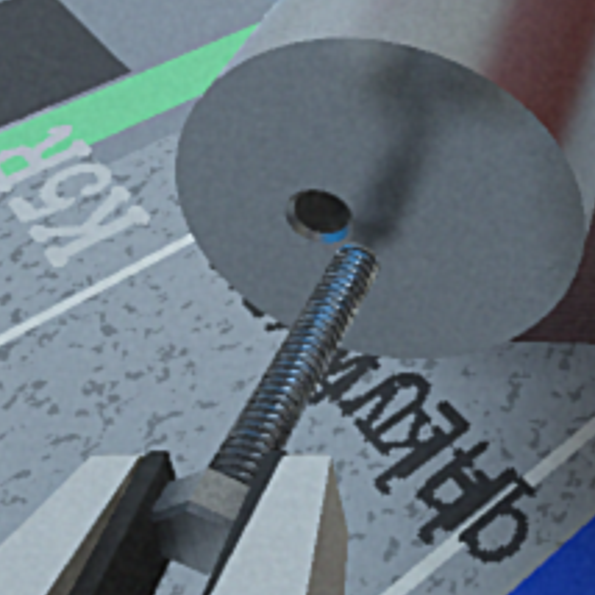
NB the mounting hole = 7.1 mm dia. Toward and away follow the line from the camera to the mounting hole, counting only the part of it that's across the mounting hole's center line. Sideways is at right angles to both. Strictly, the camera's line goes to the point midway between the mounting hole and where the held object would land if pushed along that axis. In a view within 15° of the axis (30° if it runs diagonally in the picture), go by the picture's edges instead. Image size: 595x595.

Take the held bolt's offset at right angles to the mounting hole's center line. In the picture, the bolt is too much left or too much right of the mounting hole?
Too much right
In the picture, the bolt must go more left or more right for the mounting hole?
More left
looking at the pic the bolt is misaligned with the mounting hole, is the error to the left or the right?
to the right
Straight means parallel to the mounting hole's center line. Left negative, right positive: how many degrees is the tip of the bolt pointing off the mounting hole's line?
3°
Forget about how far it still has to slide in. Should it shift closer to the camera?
Yes
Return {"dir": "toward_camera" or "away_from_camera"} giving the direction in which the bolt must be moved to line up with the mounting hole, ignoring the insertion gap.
{"dir": "toward_camera"}
